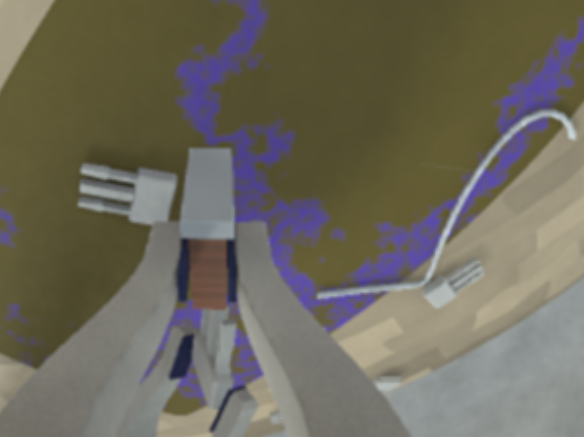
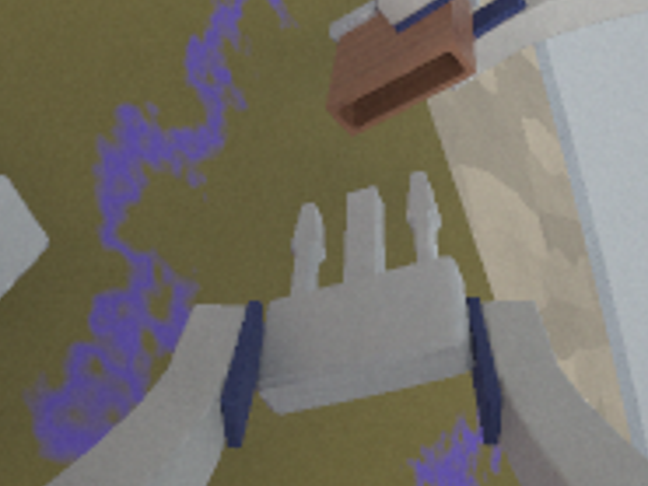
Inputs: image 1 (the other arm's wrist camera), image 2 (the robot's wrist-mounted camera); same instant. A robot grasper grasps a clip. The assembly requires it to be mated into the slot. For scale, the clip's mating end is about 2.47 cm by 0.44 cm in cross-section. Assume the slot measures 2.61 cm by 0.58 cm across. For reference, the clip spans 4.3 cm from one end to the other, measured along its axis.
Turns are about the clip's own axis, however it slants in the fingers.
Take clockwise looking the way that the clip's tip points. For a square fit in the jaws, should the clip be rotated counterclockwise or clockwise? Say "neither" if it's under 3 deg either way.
clockwise
